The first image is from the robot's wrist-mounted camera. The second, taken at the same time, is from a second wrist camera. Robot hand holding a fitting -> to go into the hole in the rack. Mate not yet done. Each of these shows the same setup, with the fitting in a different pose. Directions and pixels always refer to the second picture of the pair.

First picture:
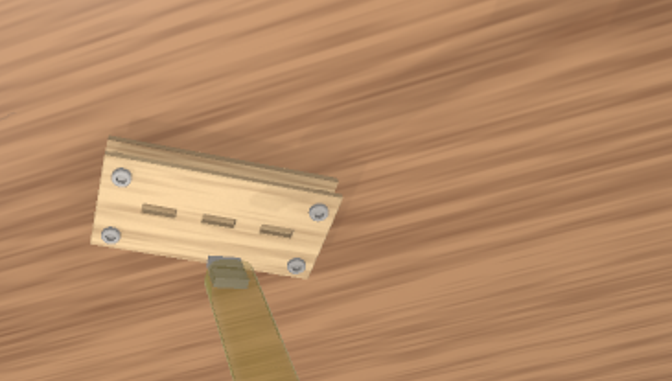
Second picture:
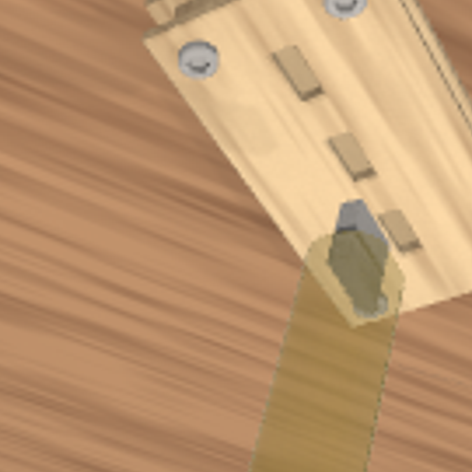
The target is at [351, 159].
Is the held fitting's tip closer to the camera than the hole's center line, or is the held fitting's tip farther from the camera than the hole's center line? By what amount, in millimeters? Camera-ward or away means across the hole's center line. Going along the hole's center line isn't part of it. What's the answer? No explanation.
1.7 mm closer
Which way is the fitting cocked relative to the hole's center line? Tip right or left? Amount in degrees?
13° right
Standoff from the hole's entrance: 14.2 mm

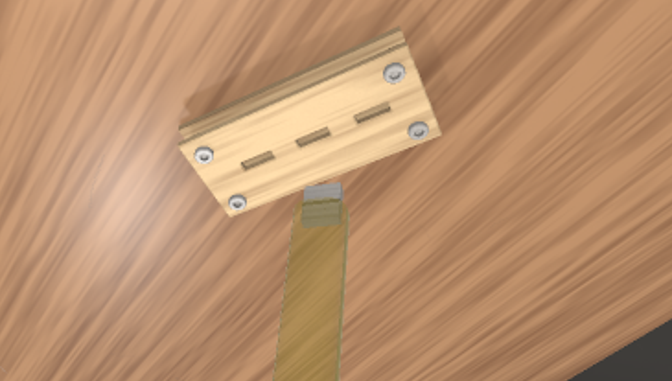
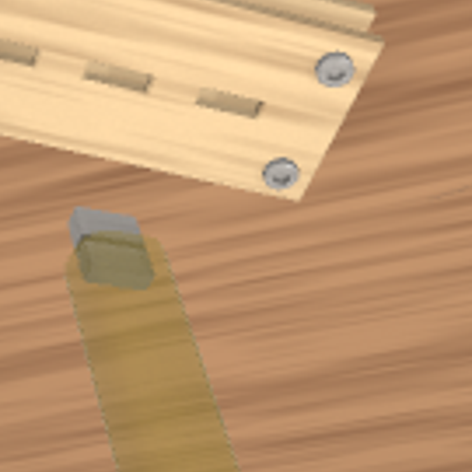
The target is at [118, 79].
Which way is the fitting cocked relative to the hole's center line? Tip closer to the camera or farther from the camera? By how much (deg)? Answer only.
3° closer
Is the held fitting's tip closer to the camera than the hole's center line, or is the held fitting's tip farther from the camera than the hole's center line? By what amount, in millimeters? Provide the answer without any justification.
3.6 mm farther
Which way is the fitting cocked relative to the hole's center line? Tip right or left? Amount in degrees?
12° left
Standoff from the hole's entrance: 26.0 mm

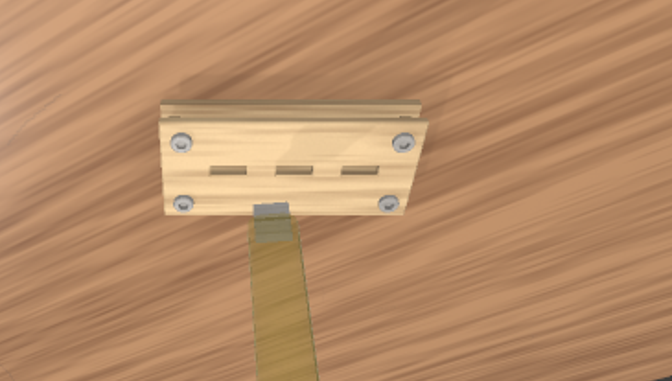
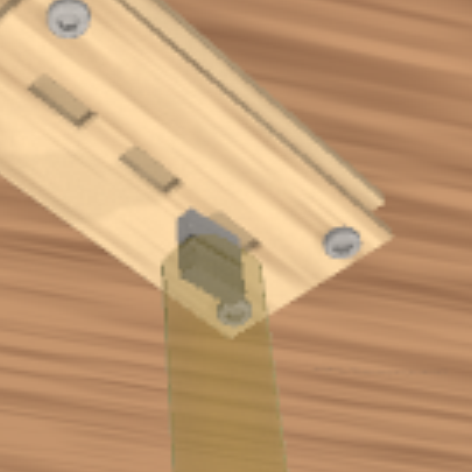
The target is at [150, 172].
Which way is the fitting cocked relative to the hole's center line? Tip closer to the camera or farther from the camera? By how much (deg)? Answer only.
0°
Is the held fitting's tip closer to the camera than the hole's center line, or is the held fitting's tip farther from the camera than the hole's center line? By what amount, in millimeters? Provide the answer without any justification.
2.5 mm farther
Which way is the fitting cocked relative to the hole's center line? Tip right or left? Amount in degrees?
0°
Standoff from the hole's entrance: 9.3 mm
